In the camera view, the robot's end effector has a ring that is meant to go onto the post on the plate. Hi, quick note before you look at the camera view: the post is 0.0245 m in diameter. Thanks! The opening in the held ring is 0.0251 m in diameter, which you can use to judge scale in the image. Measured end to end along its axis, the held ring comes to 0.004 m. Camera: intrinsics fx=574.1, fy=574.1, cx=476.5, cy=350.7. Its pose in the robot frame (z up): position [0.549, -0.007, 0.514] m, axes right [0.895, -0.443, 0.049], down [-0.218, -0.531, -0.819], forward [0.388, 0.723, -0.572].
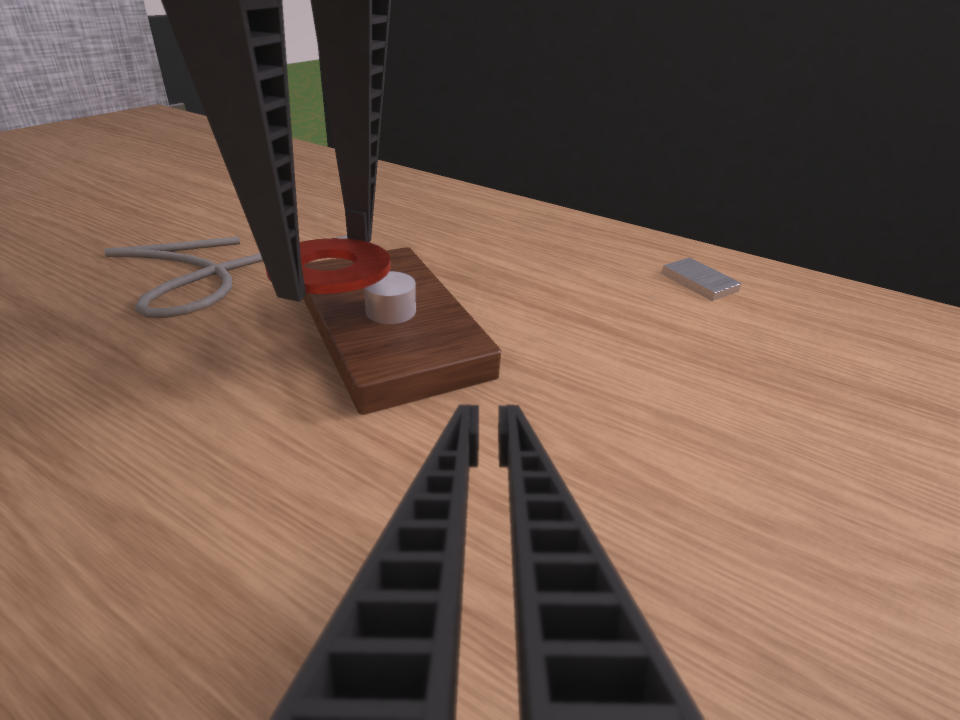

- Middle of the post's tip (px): (389, 283)
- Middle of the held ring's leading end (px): (329, 268)
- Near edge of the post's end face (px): (391, 295)
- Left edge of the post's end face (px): (363, 284)
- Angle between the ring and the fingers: 4°
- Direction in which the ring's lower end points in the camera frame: [-0.04, 0.86, 0.52]
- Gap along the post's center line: 11 mm
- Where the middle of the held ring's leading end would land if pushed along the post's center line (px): (332, 290)
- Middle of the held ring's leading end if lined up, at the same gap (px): (388, 261)

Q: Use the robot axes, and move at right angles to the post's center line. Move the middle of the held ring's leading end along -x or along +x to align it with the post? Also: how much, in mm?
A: +x, 27 mm

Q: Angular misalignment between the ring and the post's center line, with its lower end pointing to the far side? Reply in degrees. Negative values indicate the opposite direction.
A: -4

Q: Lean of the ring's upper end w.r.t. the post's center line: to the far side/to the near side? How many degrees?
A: Far side, 4°

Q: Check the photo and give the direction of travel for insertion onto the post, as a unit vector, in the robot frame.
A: [0.00, 0.00, -1.00]

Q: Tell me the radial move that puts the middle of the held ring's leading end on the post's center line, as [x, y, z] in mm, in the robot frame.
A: [27.0, -2.7, 0.0]

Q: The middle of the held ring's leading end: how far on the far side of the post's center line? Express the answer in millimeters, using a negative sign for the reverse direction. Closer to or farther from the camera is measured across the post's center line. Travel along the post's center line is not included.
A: -4

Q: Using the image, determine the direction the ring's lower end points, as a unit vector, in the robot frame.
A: [-0.02, -0.06, -1.00]
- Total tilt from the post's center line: 4°
